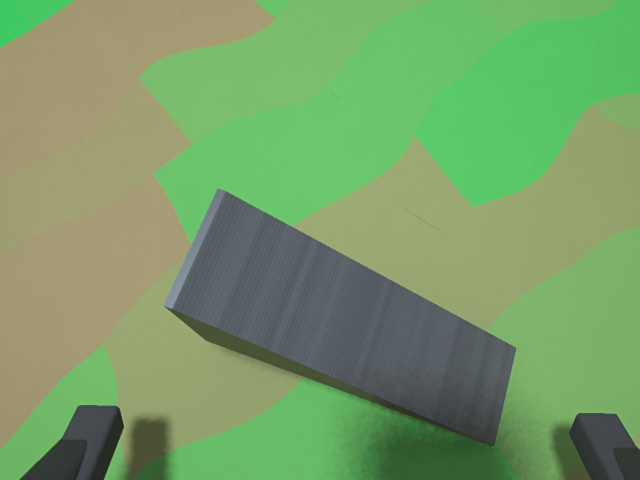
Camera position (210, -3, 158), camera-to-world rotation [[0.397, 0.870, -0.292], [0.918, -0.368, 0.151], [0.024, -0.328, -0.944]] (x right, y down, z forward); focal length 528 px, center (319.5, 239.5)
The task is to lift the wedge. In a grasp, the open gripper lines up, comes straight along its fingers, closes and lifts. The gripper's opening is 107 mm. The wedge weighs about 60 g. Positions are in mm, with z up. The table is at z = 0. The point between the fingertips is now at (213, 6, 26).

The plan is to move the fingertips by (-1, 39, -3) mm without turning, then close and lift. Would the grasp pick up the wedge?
No

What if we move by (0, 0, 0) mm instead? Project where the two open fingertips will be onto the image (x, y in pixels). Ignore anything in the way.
(121, 416) and (570, 423)

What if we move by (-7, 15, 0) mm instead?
(175, 361) and (608, 369)

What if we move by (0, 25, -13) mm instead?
(229, 378) and (627, 384)
